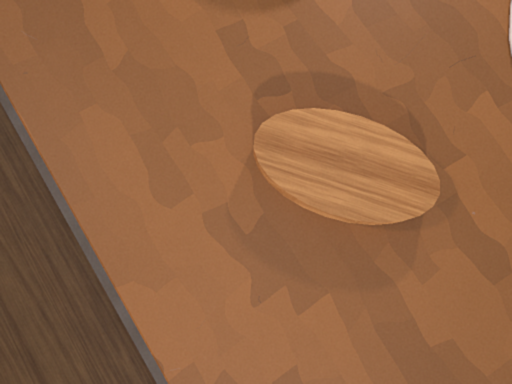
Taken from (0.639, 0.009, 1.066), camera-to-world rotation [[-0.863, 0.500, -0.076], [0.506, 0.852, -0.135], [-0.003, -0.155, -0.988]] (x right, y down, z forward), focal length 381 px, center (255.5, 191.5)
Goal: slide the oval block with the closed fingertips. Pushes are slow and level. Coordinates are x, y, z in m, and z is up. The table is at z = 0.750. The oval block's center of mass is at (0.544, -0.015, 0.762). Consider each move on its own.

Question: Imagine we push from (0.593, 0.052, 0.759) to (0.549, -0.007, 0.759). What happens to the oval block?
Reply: It slides along with almost no turn.

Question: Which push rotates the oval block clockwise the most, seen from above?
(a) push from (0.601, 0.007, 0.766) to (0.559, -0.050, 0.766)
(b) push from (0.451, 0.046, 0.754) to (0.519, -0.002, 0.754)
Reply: (a)

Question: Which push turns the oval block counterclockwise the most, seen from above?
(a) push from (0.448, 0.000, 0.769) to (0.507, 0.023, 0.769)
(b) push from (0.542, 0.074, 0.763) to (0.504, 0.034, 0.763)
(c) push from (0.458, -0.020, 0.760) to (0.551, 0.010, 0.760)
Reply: (b)

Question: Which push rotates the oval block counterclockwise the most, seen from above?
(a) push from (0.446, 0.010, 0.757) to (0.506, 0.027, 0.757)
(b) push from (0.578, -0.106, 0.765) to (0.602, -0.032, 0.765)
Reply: (b)
